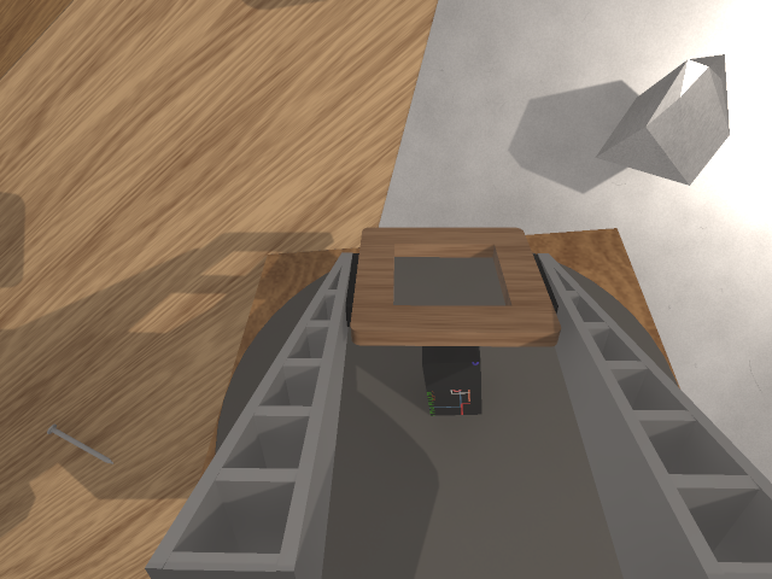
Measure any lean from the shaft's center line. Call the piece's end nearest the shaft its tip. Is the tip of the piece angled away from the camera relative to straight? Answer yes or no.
no

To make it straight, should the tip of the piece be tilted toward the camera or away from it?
The tip should be tilted 11° away from the camera.

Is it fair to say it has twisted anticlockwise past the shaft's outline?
Yes

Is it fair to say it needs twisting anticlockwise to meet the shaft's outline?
No

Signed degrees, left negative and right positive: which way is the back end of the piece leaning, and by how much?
+8°

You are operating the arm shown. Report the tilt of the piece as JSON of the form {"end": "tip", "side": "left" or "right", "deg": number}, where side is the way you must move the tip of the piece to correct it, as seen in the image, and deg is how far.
{"end": "tip", "side": "right", "deg": 8}

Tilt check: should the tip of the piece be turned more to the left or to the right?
right

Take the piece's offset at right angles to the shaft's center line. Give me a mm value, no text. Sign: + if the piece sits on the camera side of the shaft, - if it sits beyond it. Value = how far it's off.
2.0
